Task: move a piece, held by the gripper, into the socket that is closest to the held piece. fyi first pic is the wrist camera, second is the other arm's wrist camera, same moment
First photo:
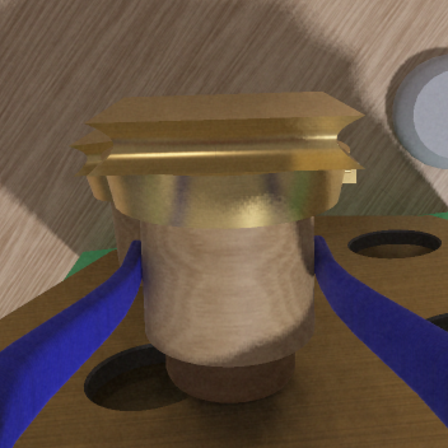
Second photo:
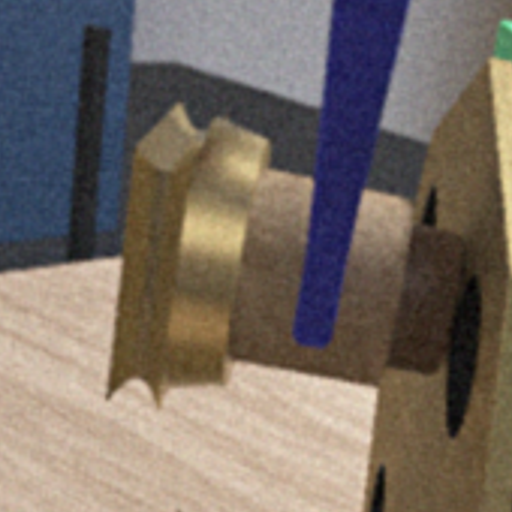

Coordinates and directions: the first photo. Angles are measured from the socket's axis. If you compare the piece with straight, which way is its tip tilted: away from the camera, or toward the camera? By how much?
Away from the camera, 2 degrees
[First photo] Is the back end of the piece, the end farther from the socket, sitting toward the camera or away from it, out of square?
Toward the camera
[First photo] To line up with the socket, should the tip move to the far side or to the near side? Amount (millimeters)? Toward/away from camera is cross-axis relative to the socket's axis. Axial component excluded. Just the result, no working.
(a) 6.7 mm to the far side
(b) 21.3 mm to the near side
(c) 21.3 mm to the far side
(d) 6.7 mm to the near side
a
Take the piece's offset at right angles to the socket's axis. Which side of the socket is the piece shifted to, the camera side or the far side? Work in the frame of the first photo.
The camera side, 6.7 mm.
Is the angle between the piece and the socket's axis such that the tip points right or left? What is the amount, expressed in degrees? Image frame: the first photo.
left, 5°
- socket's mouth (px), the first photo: (150, 373)
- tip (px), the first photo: (230, 367)
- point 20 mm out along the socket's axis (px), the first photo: (140, 298)
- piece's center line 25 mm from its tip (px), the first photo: (228, 271)
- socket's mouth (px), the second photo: (462, 357)
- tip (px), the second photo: (447, 305)
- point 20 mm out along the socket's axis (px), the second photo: (366, 343)
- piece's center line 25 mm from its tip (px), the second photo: (334, 282)
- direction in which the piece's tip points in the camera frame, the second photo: [0.97, 0.18, 0.14]
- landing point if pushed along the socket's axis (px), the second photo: (454, 306)
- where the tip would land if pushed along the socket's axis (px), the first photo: (231, 373)
